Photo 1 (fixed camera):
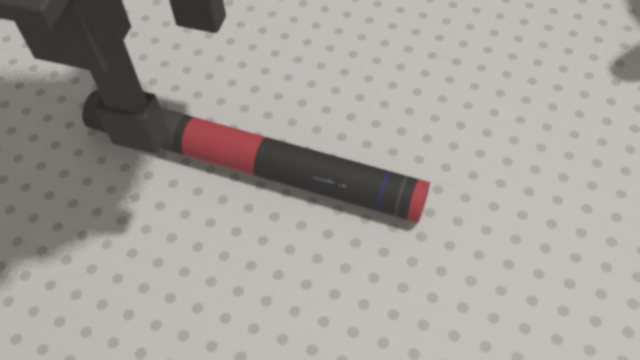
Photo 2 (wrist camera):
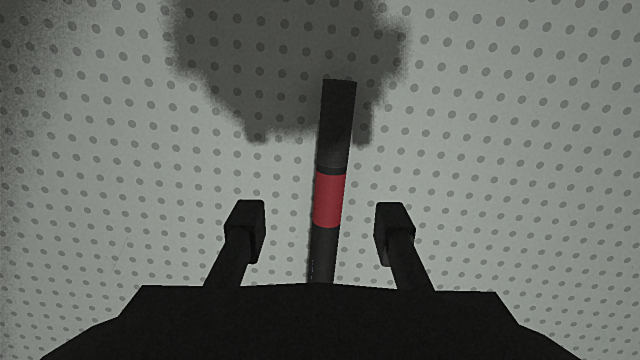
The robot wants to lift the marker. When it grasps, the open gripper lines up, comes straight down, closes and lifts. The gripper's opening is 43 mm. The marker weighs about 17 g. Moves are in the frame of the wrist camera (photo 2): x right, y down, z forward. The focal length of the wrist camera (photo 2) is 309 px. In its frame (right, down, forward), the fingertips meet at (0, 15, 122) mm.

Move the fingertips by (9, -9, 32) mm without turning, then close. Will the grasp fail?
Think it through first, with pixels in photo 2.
Open fingertips: (294, 192) and (380, 193)
Their height above the table: 19 mm
Way in: clear.
Between the pads: nothing. They close 3 mm short of it.
Answer: Yes.

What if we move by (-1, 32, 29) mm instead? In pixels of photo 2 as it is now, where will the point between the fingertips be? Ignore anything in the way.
(317, 277)

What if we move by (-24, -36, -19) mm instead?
(249, 120)

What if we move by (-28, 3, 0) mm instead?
(248, 225)

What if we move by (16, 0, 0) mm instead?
(361, 219)
